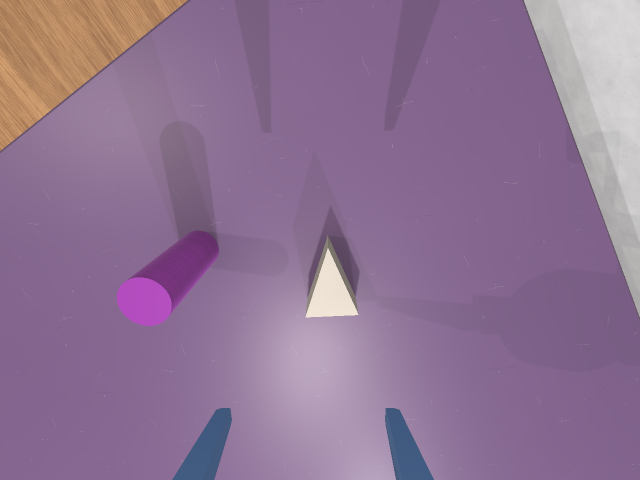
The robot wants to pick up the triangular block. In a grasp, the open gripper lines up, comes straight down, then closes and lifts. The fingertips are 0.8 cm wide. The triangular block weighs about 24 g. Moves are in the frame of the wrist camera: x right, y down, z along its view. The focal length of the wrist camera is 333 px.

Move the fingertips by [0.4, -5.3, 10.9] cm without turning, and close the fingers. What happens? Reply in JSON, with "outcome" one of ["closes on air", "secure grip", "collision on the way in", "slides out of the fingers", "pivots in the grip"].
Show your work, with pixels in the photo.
Open fingertips: [274, 268] and [362, 267]
Their height above the table: 0.5 cm
Way in: clear.
The fingers overlap it by 2.2 cm from their tips.
Width at the pads: 2.0 cm
Once gripped, the pads press on it about 20° from head-on.
Weight: about 24 g
Center of mass: [330, 285], 1.1 cm horizontally from the middle of where it's gripped
The pads can hold that.
Answer: {"outcome": "secure grip"}

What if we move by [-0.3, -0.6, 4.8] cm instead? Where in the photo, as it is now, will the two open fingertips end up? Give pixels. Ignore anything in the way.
[247, 359] and [363, 359]

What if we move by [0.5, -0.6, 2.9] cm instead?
[256, 373] and [384, 372]

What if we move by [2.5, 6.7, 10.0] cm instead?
[301, 434] and [392, 434]

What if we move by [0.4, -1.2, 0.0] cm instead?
[240, 385] and [394, 384]

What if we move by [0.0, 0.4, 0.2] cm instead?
[232, 419] and [384, 419]

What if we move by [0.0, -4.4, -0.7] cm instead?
[226, 316] and [388, 315]

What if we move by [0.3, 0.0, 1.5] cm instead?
[245, 397] and [384, 397]

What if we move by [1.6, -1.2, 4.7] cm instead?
[281, 349] and [397, 349]
